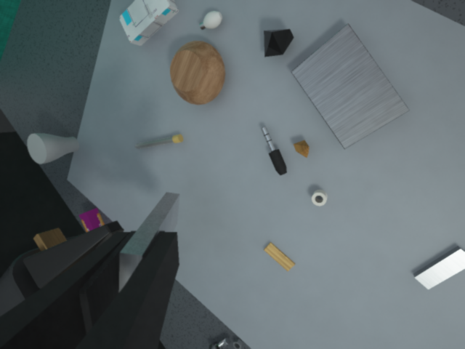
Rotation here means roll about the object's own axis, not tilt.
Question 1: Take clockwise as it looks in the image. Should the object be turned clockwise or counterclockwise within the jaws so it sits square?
Counterclockwise

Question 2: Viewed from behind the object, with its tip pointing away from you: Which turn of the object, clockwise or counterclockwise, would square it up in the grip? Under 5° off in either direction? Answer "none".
Counterclockwise

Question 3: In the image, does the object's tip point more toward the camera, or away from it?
Away

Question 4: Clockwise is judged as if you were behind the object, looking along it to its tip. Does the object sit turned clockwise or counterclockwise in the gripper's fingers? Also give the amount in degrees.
Clockwise, 9°

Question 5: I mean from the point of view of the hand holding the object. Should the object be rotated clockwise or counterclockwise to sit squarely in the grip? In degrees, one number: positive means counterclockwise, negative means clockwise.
9
